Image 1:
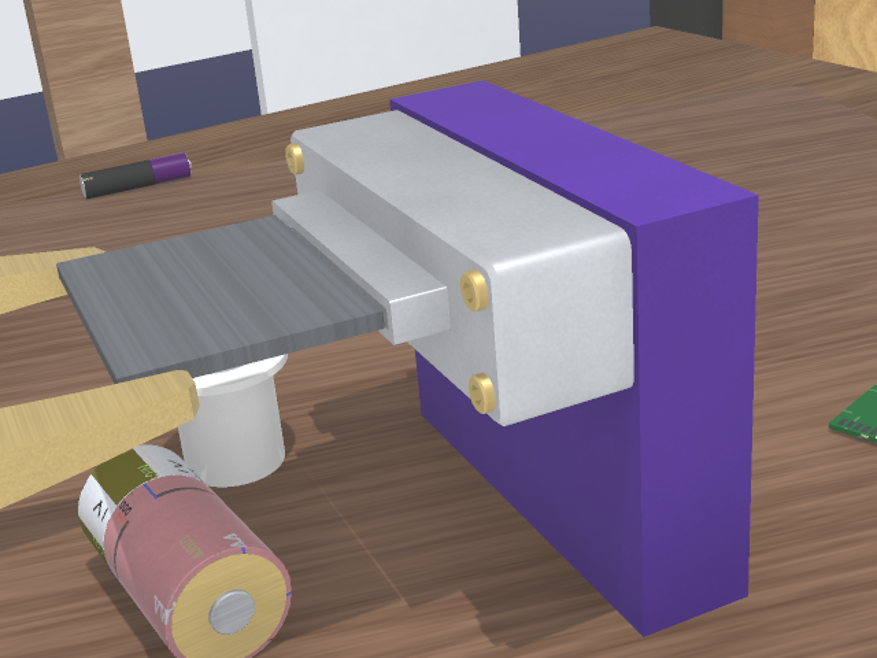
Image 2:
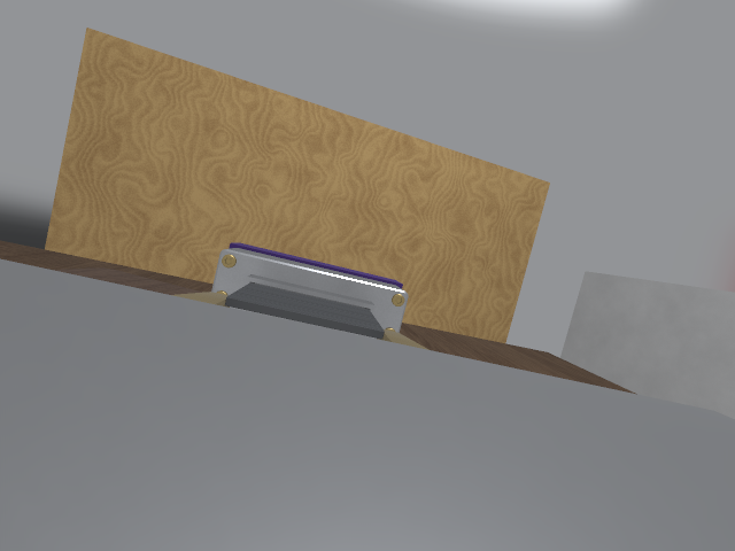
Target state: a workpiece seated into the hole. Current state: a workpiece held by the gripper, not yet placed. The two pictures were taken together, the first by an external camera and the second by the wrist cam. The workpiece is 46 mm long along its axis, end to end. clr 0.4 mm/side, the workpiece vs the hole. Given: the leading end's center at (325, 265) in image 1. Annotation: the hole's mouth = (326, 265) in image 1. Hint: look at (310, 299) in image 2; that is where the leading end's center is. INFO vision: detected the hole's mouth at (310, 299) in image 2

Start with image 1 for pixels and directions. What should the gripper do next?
It's lined up and straight, so slide it straight in.
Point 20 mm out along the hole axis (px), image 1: (226, 290)
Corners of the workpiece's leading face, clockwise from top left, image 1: (276, 214), (383, 311), (385, 328), (278, 229)
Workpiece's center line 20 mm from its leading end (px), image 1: (224, 289)
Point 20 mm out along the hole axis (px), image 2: (309, 306)
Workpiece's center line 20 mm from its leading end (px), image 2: (309, 306)
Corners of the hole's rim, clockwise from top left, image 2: (249, 281), (370, 308), (368, 316), (248, 289)
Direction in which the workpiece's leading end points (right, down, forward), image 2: [-0.12, -0.09, 0.99]
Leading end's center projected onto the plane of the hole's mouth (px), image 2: (310, 299)
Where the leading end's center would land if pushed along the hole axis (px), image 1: (326, 265)
